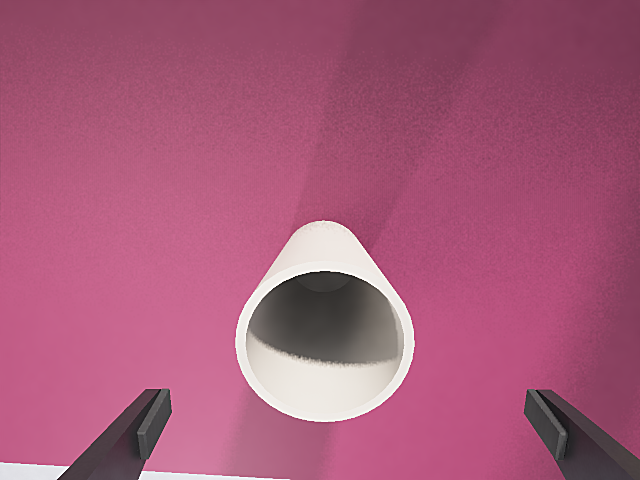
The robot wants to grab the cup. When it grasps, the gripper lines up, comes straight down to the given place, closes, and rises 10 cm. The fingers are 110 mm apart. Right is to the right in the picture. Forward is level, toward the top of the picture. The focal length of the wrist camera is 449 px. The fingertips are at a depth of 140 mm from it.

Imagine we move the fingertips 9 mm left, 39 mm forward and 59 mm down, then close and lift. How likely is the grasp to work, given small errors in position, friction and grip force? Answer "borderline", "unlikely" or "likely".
unlikely

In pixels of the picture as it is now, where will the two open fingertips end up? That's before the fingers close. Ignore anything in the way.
(186, 230) and (451, 230)

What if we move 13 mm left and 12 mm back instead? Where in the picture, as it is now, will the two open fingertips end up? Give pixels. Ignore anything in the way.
(133, 432) and (478, 432)

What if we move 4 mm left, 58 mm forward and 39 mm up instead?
(59, 262) and (629, 263)
